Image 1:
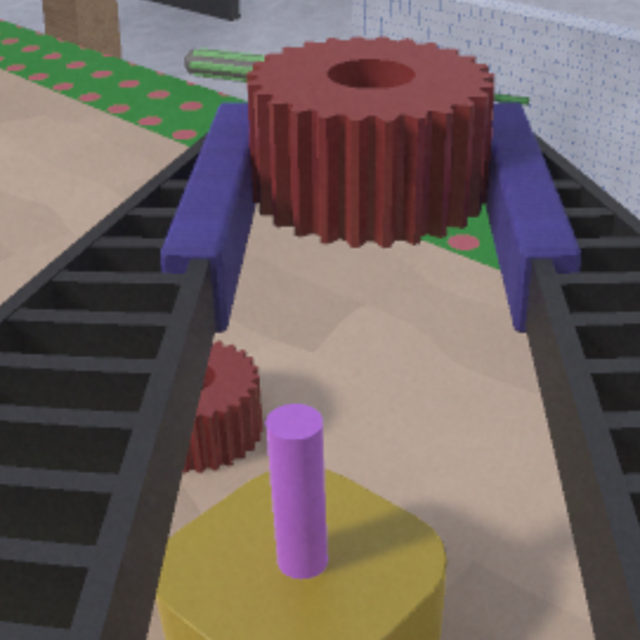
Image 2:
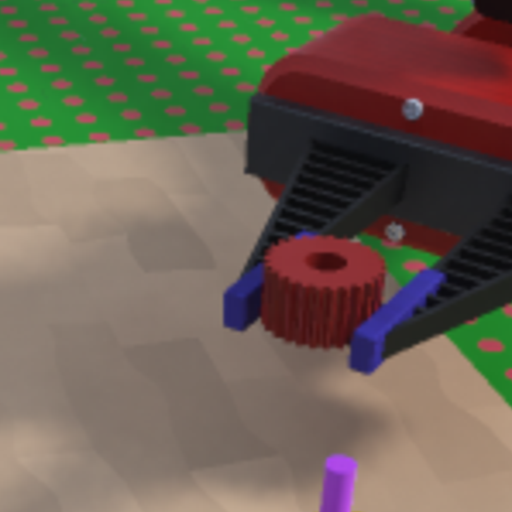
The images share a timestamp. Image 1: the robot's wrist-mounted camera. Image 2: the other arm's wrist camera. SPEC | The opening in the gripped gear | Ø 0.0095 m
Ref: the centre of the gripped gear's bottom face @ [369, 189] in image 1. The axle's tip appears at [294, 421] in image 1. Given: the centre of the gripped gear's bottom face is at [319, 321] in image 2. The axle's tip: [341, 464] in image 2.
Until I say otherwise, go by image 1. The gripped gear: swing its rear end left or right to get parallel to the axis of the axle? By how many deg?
0°
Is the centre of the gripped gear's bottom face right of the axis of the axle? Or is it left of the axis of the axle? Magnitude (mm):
Right, 10 mm
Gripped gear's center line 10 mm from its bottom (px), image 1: [370, 106]
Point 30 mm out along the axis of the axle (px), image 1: [284, 219]
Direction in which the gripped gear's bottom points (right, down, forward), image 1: [-0.01, 0.91, 0.41]
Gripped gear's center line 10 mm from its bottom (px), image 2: [323, 278]
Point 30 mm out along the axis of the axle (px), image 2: [356, 349]
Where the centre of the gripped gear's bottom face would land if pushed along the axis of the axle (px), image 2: [304, 451]
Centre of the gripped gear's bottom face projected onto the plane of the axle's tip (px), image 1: [369, 422]
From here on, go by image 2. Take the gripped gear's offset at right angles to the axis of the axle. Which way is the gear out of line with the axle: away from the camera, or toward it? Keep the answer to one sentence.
It is out of line away from the camera.
